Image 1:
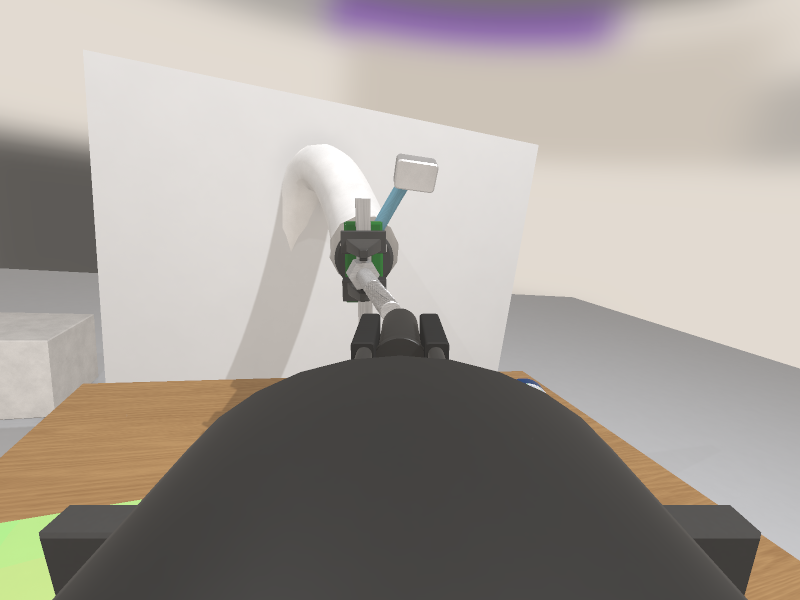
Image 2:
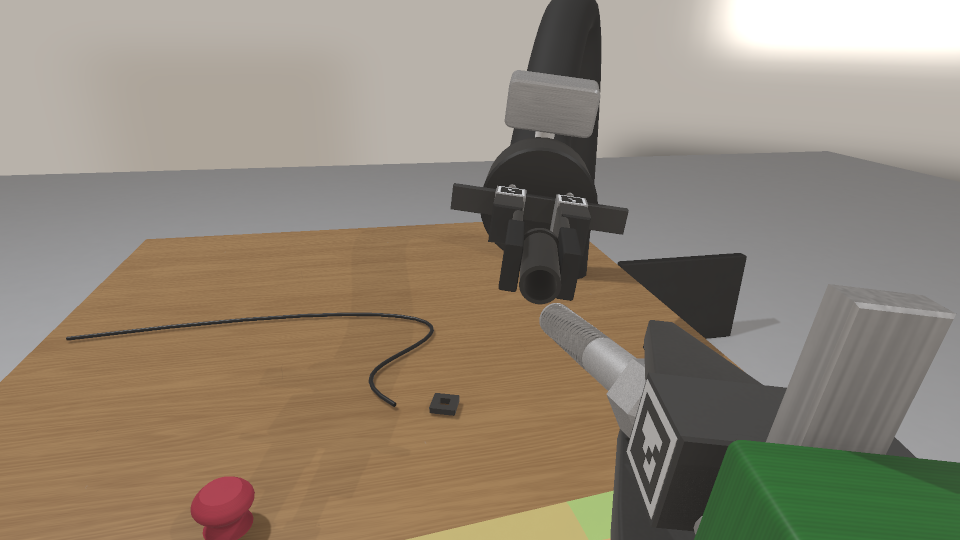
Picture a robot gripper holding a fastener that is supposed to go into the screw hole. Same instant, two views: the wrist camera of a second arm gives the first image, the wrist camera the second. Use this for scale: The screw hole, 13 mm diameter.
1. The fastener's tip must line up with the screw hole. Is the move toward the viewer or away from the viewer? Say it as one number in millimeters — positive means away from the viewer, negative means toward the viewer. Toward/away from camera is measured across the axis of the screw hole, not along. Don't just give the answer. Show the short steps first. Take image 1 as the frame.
Image 1: tip at [390, 311], screw hole at [399, 325]
Image 2: tip at [554, 318], screw hole at [540, 285]
Let g be the gap along the axis, d the offset away from image 1's camera, and s the offset to the right in image 1
s ≈ -4.9 mm
In image 1 it looks 7.4 mm out along the axis: 0.3 g - 0.95 d - 0.05 s = 7.4
In image 2 it looks 11.7 mm out along the axis: 0.39 g + 0.91 d - 0.13 s = 11.7
Solving: g = 26.5 mm, d = 0.8 mm
Answer: -0.8
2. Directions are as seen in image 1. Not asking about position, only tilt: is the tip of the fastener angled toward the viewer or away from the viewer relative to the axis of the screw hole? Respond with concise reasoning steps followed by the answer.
Tip at [390, 311]
50 mm back along its center line: [367, 280]
If it were straight, that would be at [392, 292]
The difference has a component of 11.2 px toward the viewer
At about 1.47 px/mm, that's 11.2 / 1.47 = 7.6 mm
Its back end leans asin(7.6 / 50) = 9° that way, so its tip points away from the viewer
Answer: away
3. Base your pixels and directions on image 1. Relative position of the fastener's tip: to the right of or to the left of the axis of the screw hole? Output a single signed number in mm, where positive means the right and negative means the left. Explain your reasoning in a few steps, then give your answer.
Tip at [390, 311], screw hole at [399, 325]
Gap along the axis ≈ 26.6 mm
Pushed straight in, it lands at [389, 326]
Its miss has a component of 10.4 px to the left
Scale that way ≈ 2.14 px/mm
Offset = 10.4 / 2.14 = 4.9 mm
Answer: -4.9
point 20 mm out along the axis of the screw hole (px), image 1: [399, 313]
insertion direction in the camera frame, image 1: [0.00, 0.23, -0.97]
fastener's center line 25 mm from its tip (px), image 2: [585, 344]
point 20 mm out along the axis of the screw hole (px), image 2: [540, 306]
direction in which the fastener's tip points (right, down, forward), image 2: [-0.26, -0.23, 0.94]
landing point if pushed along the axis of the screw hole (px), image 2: [552, 288]
